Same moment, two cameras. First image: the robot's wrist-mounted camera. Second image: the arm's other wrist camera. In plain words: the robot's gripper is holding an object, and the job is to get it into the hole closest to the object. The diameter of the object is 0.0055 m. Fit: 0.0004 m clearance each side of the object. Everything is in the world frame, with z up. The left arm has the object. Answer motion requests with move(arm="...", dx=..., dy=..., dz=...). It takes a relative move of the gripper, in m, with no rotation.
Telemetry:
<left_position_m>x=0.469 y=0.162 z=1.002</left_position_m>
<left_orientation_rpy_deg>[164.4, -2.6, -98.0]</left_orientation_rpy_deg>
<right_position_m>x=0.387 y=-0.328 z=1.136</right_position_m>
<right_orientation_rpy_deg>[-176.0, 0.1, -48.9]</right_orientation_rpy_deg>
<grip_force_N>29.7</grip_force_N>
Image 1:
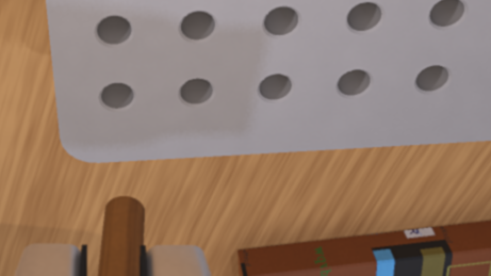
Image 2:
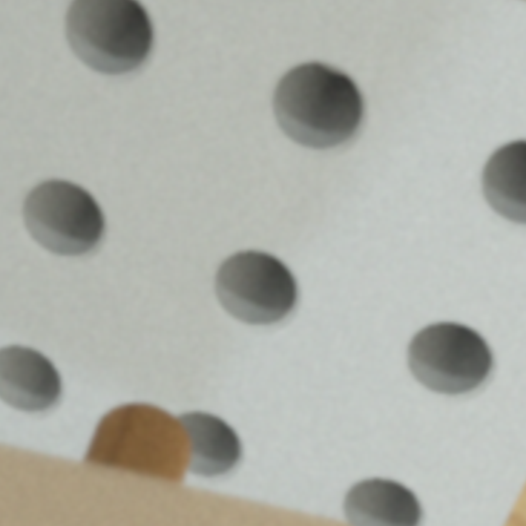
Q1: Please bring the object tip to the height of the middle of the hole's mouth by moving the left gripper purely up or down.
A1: move(arm="left", dx=0.000, dy=0.000, dz=-0.041)
